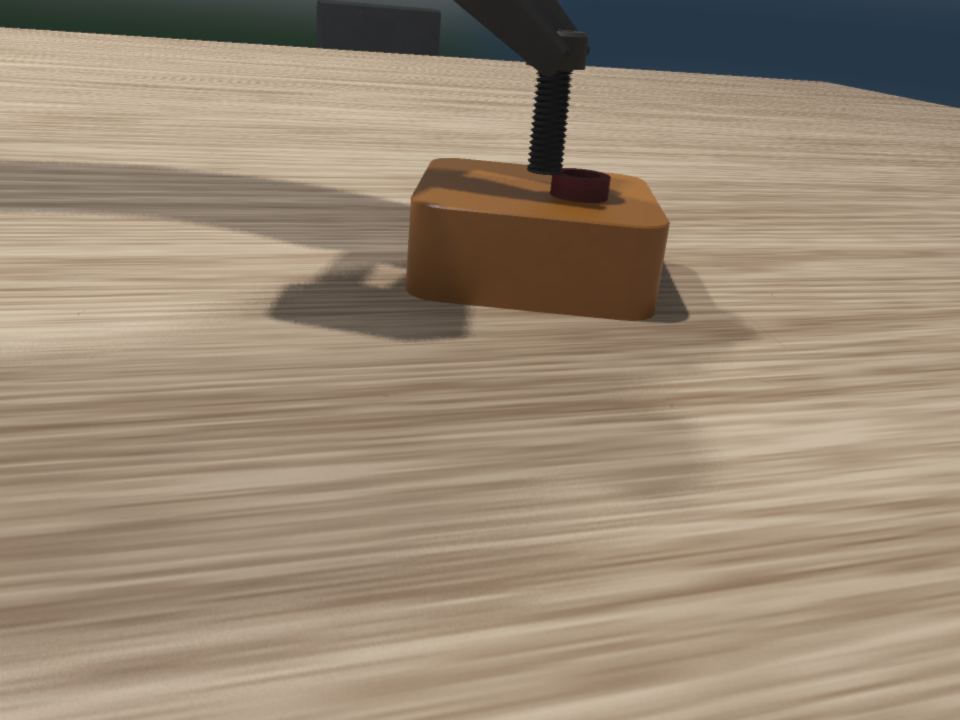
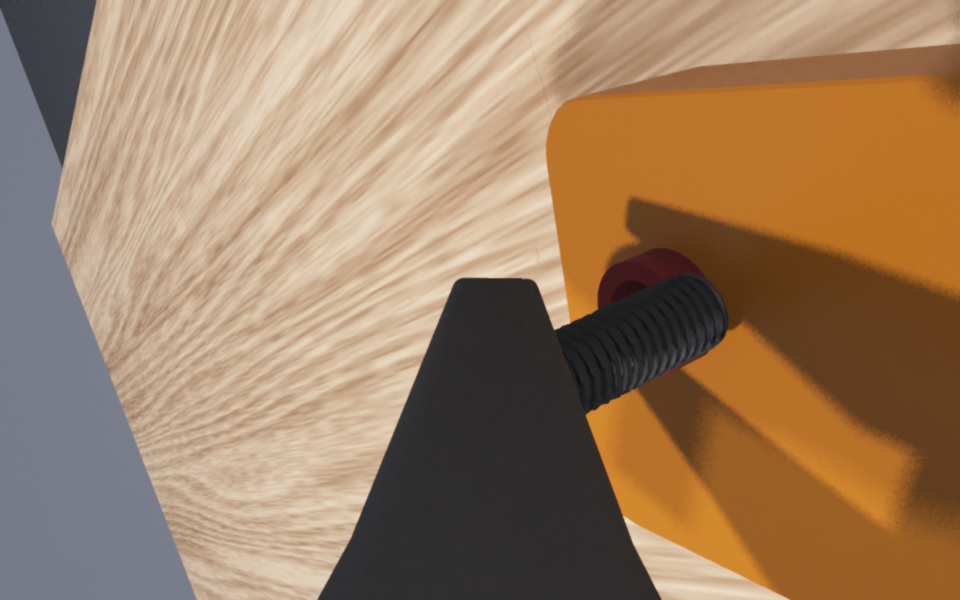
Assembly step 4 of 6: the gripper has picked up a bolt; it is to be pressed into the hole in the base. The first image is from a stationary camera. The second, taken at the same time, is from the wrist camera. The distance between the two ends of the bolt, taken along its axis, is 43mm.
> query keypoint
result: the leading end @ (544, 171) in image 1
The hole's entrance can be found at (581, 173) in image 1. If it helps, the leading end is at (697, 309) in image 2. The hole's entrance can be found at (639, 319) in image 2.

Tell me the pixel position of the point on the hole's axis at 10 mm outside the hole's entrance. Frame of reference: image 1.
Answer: (585, 143)

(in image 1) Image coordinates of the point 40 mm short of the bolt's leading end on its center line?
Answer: (557, 41)

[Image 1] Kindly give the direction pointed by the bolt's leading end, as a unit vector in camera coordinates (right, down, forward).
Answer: [-0.08, 0.92, 0.37]

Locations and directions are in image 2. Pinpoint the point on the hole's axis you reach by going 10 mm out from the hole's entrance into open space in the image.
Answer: (593, 340)

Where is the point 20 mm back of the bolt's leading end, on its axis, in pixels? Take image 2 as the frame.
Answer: (598, 358)

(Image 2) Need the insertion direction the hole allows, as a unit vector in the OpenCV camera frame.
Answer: [0.80, -0.31, 0.52]

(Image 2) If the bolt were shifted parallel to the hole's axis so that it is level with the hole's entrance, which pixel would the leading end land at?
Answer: (698, 309)

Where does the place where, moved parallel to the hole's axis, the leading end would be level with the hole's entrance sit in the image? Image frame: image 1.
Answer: (544, 172)

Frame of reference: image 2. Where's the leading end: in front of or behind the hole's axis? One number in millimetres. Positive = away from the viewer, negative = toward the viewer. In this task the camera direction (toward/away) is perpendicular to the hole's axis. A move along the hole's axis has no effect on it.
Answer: -12.7

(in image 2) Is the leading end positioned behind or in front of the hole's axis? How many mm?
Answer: in front, 12.7 mm

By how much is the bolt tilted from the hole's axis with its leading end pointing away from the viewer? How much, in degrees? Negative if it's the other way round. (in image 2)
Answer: 0

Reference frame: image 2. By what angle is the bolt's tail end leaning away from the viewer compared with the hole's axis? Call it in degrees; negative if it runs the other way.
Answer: 0

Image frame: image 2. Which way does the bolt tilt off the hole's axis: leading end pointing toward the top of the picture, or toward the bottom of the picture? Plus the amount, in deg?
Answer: up, 1°

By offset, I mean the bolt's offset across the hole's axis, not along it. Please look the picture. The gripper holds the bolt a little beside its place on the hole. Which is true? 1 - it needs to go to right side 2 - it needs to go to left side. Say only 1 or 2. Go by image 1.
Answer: 1
